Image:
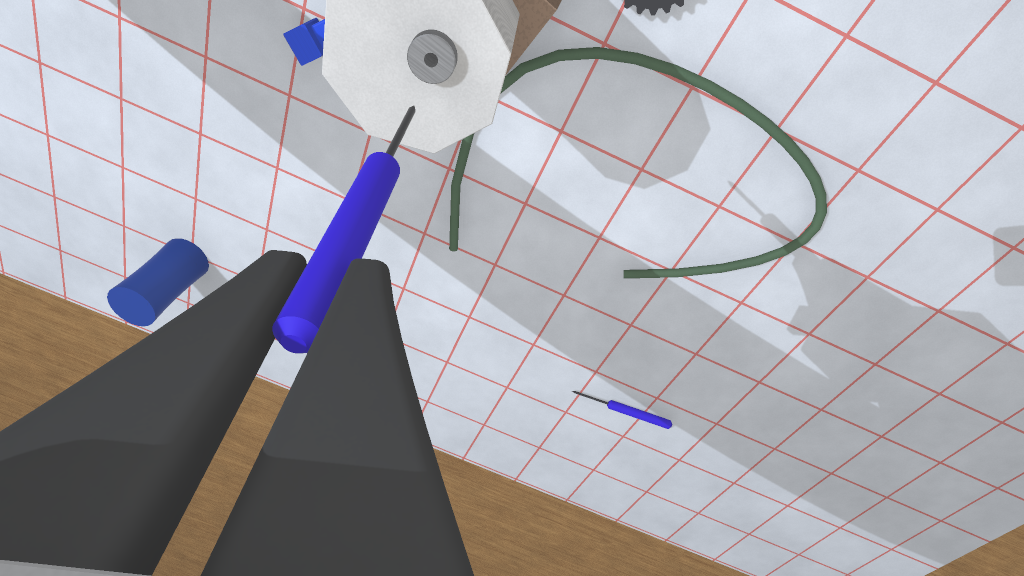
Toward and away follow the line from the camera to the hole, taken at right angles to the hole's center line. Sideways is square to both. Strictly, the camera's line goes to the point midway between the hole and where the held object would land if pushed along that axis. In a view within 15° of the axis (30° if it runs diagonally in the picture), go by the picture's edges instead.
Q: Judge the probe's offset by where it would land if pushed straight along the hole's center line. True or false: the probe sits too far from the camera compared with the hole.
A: False

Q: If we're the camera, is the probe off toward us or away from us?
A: toward us

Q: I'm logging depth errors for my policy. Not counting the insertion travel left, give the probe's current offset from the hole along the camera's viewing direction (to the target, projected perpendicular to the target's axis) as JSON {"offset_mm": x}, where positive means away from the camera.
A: {"offset_mm": -4}

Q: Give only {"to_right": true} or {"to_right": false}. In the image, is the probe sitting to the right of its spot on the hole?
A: {"to_right": true}
